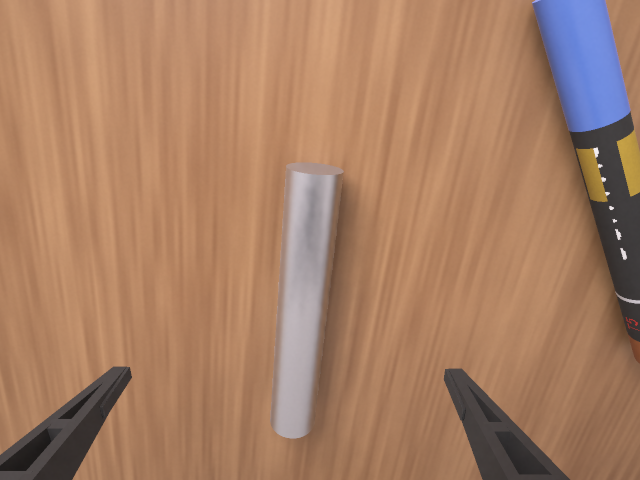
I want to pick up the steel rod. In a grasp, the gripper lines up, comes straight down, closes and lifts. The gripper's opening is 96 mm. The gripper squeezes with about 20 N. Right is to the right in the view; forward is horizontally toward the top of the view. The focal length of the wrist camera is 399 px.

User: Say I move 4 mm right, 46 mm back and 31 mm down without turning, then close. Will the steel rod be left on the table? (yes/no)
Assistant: no
